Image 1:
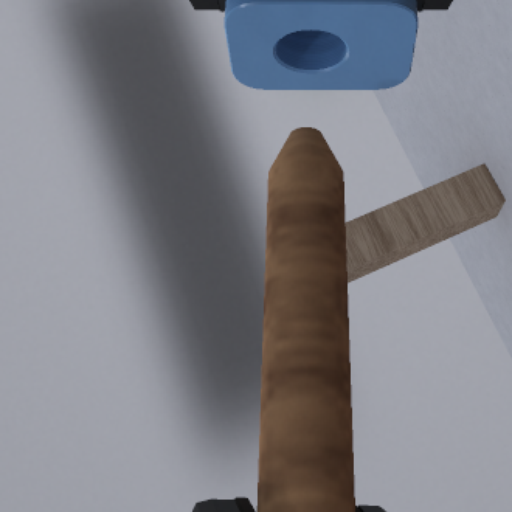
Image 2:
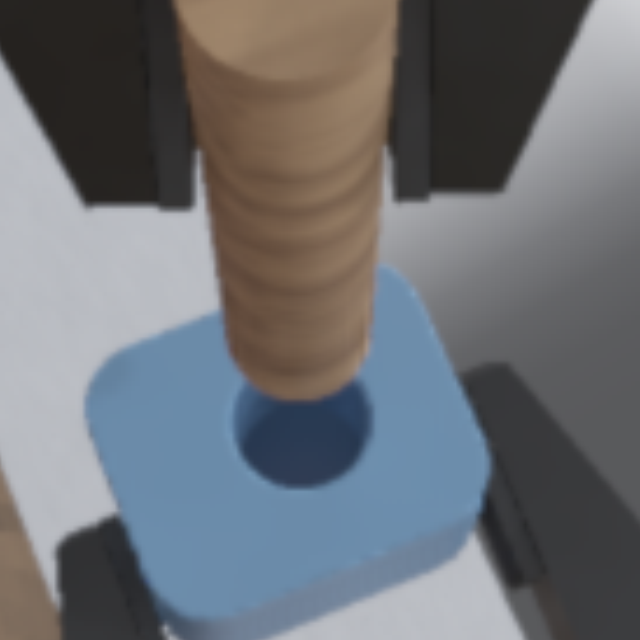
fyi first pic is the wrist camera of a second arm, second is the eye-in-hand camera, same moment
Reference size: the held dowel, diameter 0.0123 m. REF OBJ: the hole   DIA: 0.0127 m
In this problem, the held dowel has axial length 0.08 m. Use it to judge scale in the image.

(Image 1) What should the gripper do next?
Shift the held dowel 1 mm to the right and 2 mm nearer to the camera. Then push it straight in.
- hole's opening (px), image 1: (311, 52)
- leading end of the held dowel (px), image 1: (305, 135)
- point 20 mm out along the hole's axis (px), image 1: (310, 153)
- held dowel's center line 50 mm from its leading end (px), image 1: (306, 476)
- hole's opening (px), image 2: (300, 420)
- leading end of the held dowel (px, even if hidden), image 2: (298, 350)
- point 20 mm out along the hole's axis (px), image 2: (298, 358)
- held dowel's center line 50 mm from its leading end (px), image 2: (292, 157)
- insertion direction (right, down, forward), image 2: [0.01, 0.35, 0.94]
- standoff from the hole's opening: 16 mm
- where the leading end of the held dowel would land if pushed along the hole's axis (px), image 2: (300, 399)
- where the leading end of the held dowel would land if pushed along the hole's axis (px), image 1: (307, 58)
